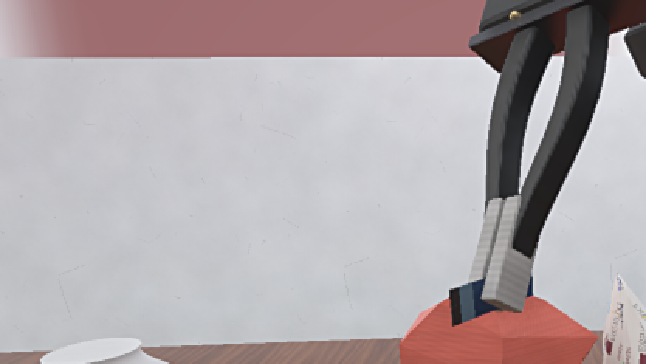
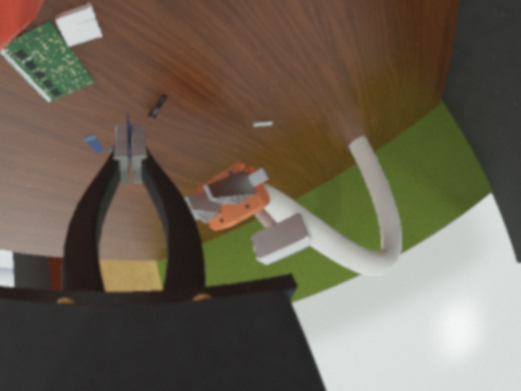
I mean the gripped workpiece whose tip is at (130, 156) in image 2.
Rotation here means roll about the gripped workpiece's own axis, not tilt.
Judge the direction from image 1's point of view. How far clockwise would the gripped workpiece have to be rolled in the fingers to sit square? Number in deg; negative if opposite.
-9
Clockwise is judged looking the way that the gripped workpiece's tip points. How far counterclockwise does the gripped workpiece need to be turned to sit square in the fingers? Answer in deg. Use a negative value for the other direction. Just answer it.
-9
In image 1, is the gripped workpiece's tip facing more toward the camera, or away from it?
Toward
